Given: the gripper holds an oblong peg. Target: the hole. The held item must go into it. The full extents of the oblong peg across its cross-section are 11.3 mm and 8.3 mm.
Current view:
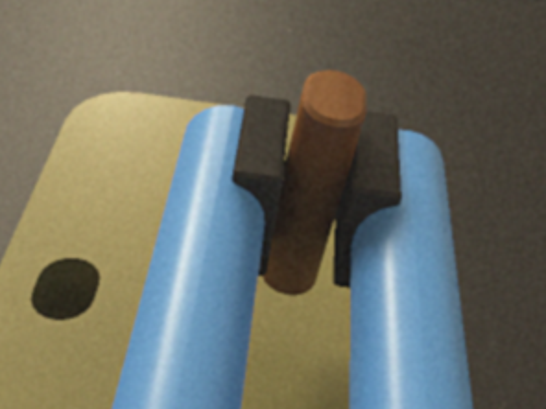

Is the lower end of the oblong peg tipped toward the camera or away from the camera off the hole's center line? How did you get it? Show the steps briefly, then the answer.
If it were straight, the oblong peg would be seen about 44° from end-on
It's seen about 42° from end-on
Its back end leans 44 - 42 = 2° toward the camera, so its lower end points away from the camera
Answer: Away
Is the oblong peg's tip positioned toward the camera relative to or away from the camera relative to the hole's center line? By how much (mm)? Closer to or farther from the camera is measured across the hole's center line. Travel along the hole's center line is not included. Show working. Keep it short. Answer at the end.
Lower end at (288, 267), hole at (66, 287)
Gap along the axis ≈ 10.3 mm
Pushed straight in, it lands at (279, 316)
Its miss has a component of 16.1 px toward the camera
Scale that way ≈ 5.26 px/mm
Offset = 16.1 / 5.26 = 3.1 mm
Answer: 3.1 mm toward
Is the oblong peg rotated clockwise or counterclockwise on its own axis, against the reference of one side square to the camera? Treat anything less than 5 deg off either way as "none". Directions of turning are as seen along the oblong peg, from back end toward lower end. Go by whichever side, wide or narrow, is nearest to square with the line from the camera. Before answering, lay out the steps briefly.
Across its lower end, its midline runs from (265, 263) to (312, 271)
Square to the camera, that would run from (265, 260) to (312, 273)
So it's rolled about 8° counterclockwise
Answer: Counterclockwise
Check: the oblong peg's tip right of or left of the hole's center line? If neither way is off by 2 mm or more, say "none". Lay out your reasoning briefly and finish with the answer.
Lower end at (288, 267), hole at (66, 287)
Gap along the axis ≈ 10.3 mm
Pushed straight in, it lands at (279, 316)
Its miss has a component of 215.6 px right
Scale that way ≈ 6.72 px/mm
Offset = 215.6 / 6.72 = 32.1 mm
Answer: Right
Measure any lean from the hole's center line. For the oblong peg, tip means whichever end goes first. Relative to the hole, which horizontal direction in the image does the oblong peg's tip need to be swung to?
Right
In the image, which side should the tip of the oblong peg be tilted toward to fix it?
Right
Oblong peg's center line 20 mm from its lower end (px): (316, 167)
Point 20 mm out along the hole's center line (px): (69, 186)
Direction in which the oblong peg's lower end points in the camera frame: [-0.22, 0.83, 0.51]
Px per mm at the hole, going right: 6.9
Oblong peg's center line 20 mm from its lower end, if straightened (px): (308, 161)
